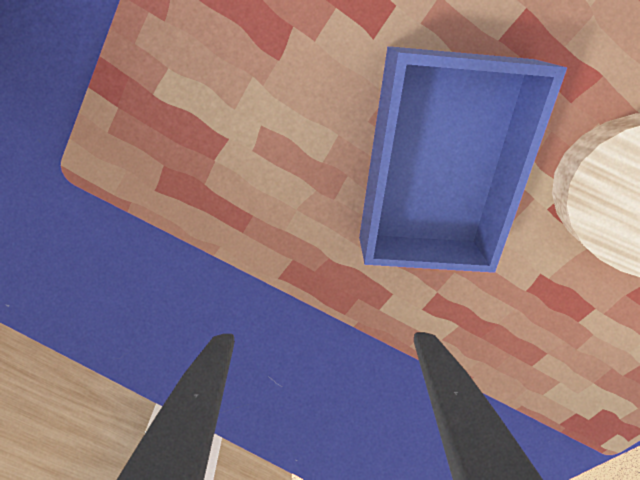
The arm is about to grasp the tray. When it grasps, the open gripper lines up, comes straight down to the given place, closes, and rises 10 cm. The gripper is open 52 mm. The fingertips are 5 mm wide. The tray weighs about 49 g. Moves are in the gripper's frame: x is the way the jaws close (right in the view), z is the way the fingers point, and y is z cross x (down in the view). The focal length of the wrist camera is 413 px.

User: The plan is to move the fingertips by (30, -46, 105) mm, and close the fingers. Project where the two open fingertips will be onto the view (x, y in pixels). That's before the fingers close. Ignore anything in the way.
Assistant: (328, 98) and (442, 99)

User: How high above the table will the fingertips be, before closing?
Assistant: 14 mm

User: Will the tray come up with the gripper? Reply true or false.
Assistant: true
